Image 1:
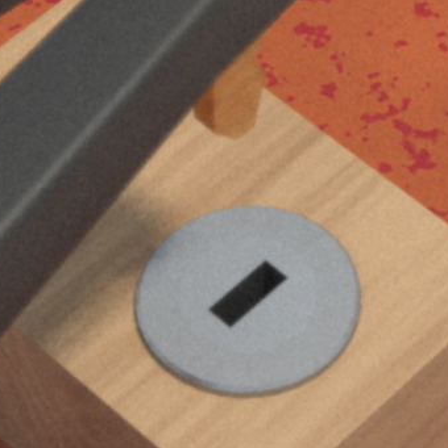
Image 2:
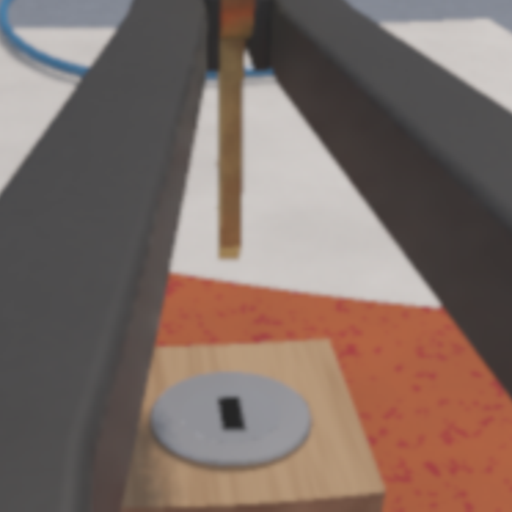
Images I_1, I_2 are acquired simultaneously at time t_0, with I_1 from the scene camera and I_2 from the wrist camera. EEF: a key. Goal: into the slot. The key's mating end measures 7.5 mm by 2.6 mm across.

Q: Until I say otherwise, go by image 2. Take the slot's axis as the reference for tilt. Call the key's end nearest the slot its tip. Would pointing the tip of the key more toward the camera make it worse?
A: Yes

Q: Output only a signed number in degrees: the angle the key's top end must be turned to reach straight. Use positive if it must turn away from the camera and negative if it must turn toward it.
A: -4

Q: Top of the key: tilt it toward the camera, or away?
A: Toward

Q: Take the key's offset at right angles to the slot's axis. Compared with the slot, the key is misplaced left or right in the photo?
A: Left

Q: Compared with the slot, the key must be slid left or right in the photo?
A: Right

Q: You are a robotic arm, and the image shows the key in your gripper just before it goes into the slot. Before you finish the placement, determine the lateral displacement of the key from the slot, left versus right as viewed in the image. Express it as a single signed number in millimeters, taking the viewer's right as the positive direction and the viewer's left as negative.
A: -1.4 mm

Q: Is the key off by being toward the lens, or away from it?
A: Away from the lens, 1.1 mm.
